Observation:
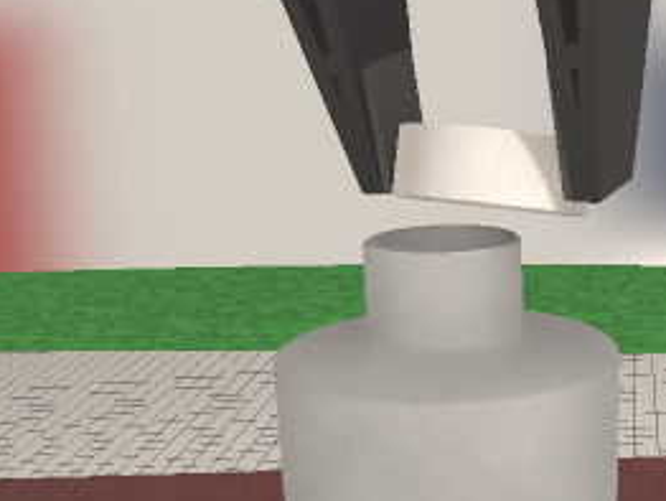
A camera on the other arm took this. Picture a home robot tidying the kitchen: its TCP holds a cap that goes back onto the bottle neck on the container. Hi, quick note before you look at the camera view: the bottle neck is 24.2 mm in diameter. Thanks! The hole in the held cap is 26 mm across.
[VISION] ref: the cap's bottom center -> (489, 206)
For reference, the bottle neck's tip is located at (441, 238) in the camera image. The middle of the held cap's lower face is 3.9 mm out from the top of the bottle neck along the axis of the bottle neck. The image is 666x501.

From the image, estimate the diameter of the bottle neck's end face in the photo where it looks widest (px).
152
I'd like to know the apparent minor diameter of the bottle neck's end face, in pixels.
28
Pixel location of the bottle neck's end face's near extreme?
(440, 252)
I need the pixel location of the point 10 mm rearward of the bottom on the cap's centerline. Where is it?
(496, 142)
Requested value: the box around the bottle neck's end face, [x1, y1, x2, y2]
[365, 224, 517, 252]
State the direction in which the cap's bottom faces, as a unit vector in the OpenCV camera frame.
[-0.11, 0.98, 0.16]
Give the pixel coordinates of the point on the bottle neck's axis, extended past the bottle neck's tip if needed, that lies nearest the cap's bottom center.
(441, 212)
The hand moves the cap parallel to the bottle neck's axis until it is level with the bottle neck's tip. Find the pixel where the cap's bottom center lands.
(490, 230)
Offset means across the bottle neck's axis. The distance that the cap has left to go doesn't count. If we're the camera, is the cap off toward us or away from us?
away from us
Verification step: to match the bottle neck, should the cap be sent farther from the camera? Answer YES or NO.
NO
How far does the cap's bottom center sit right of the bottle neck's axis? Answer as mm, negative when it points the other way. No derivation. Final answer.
+7.5
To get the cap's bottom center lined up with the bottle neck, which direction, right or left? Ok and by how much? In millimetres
7.5 mm left
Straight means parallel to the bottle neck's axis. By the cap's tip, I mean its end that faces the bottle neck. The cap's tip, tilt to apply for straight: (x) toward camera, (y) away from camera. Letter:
y
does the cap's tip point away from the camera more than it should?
no
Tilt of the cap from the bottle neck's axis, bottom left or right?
Left
